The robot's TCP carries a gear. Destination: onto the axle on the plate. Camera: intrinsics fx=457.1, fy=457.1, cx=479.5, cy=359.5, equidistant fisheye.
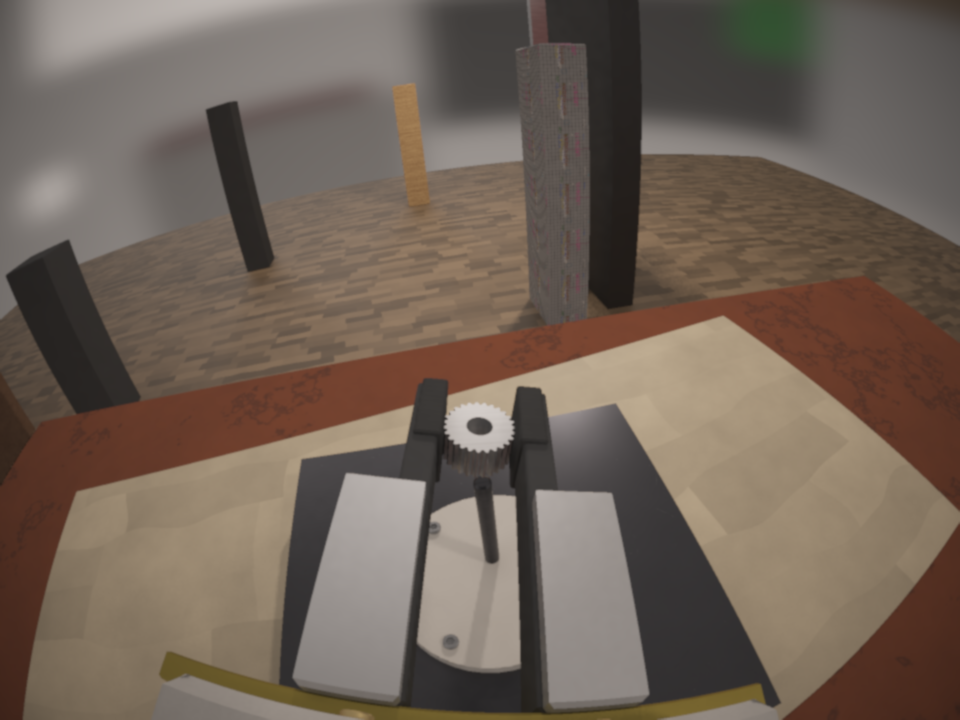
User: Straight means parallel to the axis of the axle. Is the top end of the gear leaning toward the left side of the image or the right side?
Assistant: Right side
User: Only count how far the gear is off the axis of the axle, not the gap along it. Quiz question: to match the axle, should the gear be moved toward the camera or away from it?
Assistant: Away from it
